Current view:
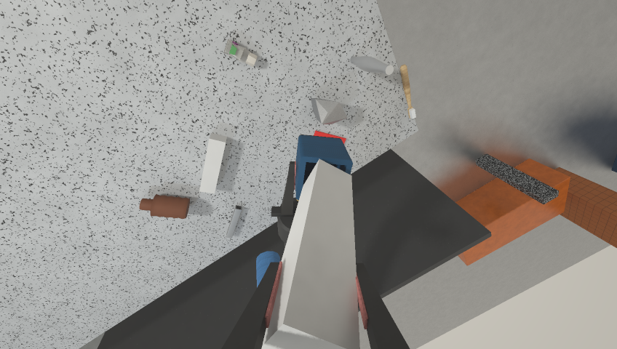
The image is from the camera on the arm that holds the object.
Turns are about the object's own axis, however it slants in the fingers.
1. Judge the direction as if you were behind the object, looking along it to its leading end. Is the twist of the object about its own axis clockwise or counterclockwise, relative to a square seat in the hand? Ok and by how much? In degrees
27.3° clockwise

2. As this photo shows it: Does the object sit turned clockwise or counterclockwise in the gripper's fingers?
clockwise

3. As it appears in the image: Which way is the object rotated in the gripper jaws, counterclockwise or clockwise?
clockwise

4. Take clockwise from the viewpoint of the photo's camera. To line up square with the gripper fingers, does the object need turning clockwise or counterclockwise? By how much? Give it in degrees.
27.3° counterclockwise
